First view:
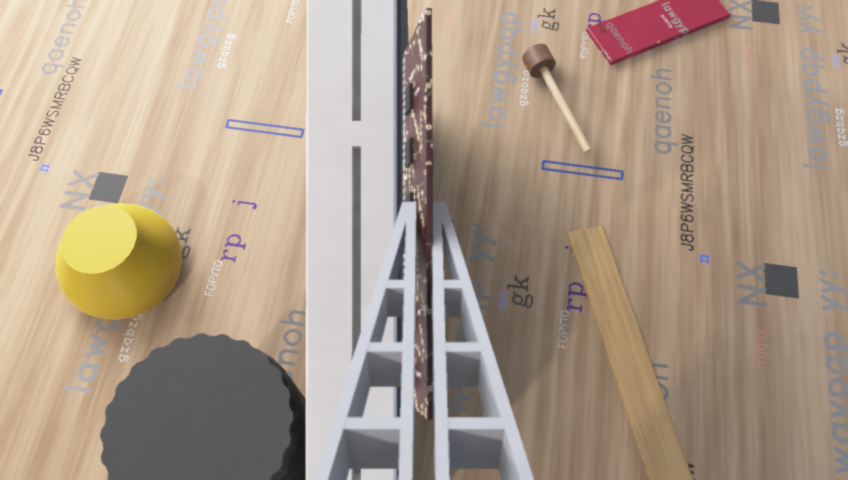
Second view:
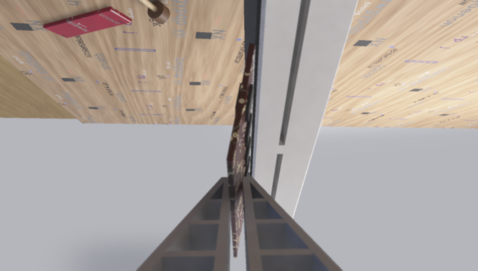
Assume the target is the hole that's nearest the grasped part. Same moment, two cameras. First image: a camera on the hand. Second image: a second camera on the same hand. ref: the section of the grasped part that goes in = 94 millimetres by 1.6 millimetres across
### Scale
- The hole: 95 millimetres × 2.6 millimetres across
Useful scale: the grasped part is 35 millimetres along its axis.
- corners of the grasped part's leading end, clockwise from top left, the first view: (402, 64), (408, 64), (409, 387), (403, 387)
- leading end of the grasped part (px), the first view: (406, 223)

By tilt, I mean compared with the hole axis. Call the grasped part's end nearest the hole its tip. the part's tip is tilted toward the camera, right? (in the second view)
yes

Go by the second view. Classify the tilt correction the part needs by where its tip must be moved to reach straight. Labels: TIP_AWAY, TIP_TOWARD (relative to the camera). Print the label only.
TIP_AWAY
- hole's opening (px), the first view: (356, 312)
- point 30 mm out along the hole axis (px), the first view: (344, 322)

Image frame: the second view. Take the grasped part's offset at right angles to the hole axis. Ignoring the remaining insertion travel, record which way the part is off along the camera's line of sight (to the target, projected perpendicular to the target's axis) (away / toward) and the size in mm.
Away, 23.2 mm
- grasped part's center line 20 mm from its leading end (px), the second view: (240, 181)
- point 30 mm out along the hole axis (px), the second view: (303, 149)
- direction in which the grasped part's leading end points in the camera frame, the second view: [0.16, -0.86, 0.49]

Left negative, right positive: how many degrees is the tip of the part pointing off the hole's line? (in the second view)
10°
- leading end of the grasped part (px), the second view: (249, 131)
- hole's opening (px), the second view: (294, 70)
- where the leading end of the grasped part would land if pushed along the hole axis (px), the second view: (248, 115)
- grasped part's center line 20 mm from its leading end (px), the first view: (418, 216)
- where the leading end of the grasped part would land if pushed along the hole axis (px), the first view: (406, 224)

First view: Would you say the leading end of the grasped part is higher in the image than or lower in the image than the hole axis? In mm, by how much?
24.9 mm higher

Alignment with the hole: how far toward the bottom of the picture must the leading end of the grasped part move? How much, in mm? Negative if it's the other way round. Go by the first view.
+24.9
